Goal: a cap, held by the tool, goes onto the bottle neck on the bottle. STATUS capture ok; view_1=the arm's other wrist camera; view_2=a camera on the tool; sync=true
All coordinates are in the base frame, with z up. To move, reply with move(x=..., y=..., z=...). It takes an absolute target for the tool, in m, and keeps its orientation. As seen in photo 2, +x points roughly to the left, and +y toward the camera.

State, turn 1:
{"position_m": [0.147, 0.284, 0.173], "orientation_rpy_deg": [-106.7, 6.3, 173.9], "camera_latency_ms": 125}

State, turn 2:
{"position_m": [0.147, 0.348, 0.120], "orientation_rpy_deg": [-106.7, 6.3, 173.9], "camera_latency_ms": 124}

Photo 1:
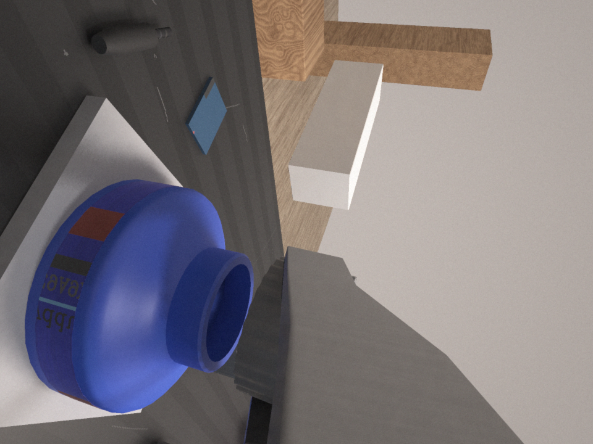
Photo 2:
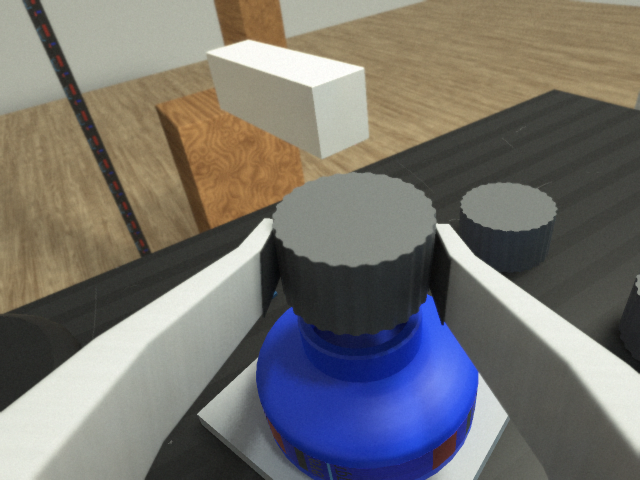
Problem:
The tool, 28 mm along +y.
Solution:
move(x=0.147, y=0.376, z=0.120)
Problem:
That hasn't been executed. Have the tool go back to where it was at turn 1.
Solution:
move(x=0.147, y=0.284, z=0.173)
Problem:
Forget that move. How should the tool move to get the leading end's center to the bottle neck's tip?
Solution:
move(x=0.147, y=0.348, z=0.106)
